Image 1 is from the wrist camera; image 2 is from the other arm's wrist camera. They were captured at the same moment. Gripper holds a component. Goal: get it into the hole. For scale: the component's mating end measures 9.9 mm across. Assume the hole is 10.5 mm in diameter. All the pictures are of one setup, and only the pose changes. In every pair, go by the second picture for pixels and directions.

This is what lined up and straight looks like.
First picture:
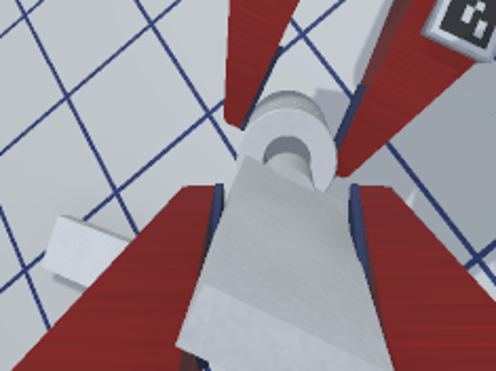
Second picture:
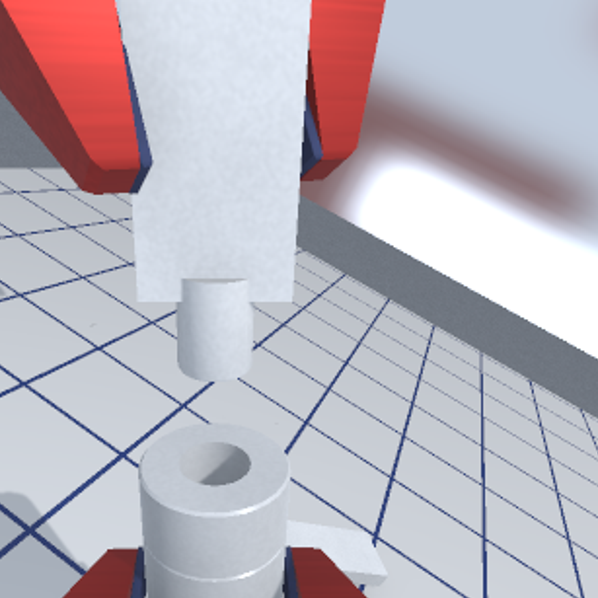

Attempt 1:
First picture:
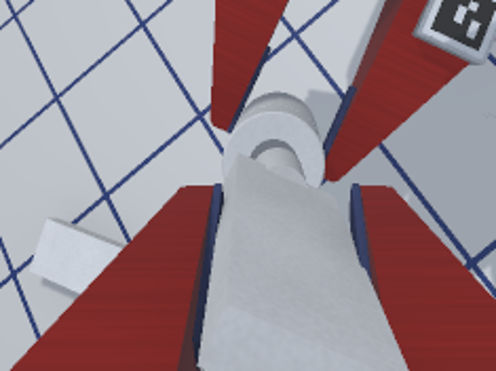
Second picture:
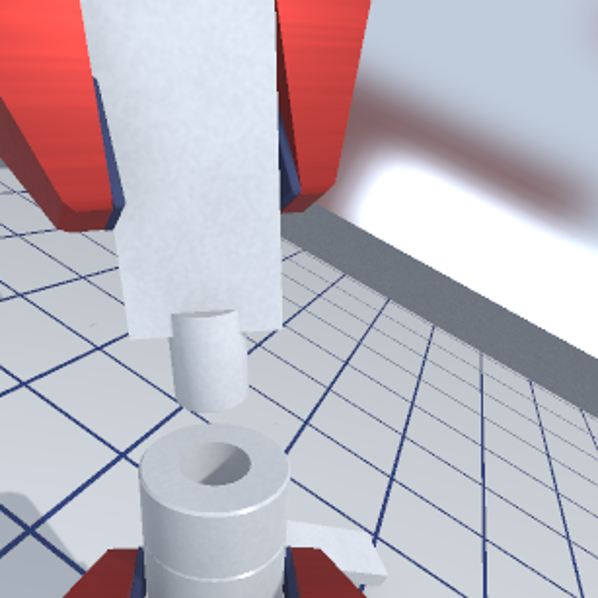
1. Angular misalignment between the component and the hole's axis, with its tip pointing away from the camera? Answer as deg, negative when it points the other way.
-1

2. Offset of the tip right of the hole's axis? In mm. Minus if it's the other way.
0

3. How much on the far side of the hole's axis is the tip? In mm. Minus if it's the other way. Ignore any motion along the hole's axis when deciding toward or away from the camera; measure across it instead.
-1

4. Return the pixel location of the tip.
[212, 395]

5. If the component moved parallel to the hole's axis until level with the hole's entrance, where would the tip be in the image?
[212, 468]

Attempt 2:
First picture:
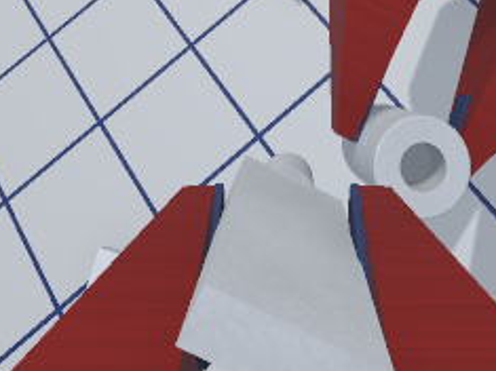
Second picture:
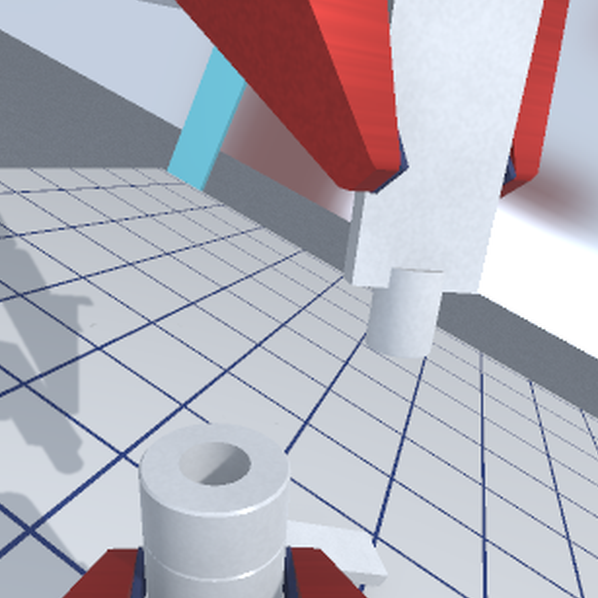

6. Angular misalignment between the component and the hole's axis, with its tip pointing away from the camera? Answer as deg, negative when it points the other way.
-6

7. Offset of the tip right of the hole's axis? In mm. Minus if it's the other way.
26

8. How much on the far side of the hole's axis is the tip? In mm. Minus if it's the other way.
18

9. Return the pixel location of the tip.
[396, 348]

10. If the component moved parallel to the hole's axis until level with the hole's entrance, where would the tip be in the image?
[386, 416]

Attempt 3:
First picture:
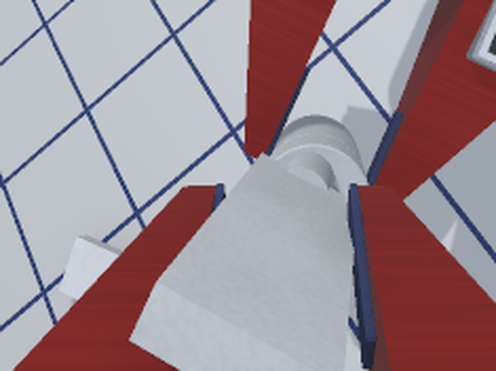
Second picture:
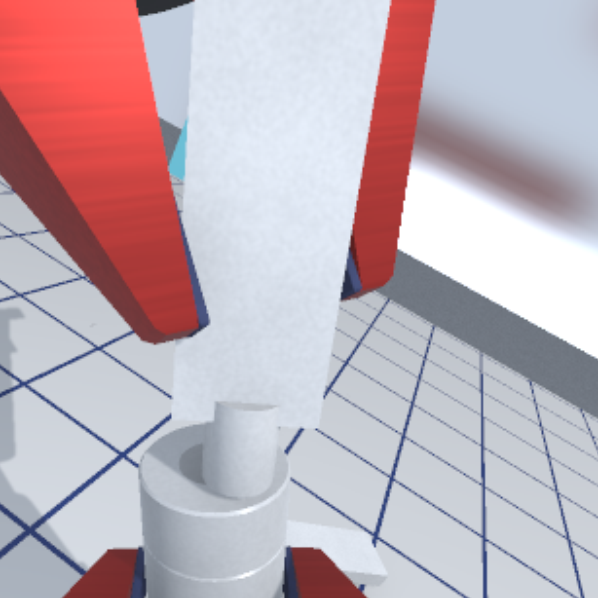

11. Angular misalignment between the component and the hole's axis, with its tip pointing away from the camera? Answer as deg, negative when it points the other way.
-3

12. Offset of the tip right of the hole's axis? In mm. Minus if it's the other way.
3

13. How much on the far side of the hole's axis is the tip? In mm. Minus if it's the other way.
-4

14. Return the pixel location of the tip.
[236, 476]

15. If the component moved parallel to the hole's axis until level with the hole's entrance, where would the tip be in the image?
[236, 480]

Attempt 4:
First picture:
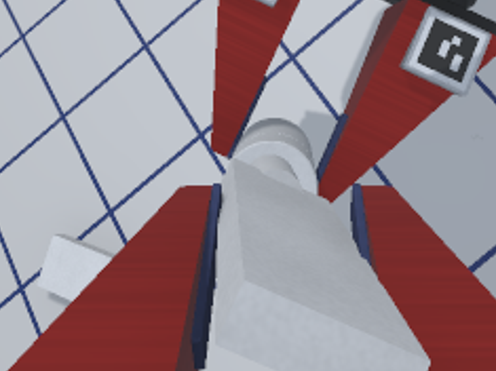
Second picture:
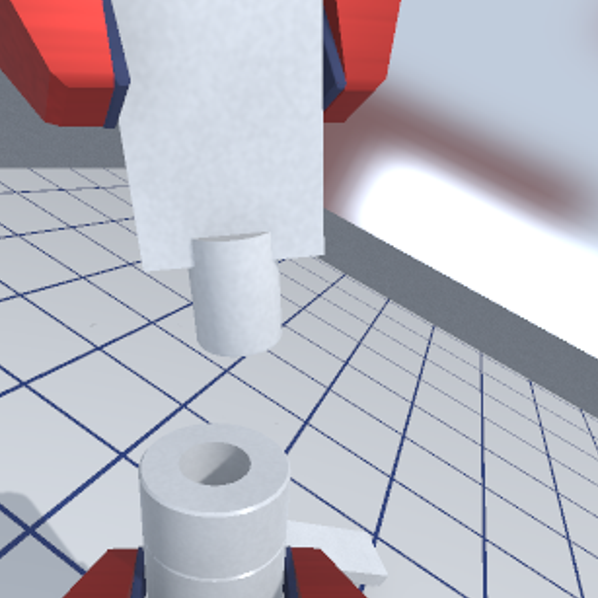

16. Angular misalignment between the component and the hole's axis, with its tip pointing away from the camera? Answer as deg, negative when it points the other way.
3

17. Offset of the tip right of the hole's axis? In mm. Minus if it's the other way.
3

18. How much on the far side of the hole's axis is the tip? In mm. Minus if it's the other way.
-7

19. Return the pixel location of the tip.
[239, 337]

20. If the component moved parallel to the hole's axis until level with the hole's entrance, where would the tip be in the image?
[236, 495]
